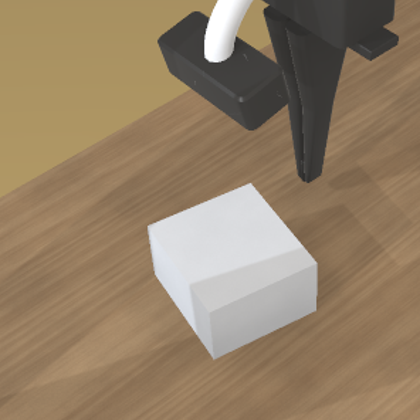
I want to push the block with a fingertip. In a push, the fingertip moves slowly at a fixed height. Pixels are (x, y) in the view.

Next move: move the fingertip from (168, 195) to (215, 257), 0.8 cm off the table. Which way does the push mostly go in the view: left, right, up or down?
down

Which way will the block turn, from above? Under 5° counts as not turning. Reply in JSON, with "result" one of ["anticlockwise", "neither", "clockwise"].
{"result": "neither"}
